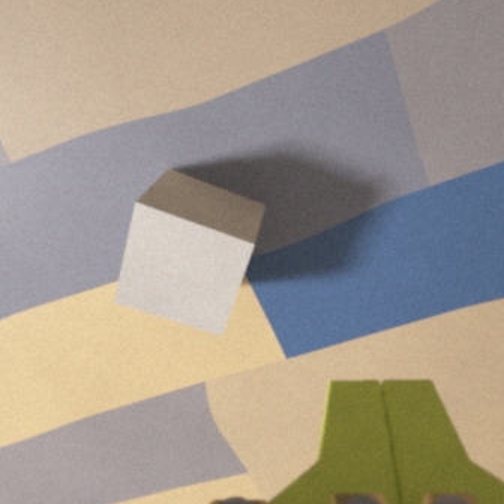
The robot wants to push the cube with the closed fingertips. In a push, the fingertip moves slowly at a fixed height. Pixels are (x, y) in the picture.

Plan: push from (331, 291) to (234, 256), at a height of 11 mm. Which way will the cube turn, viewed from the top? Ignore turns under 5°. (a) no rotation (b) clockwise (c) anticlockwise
a
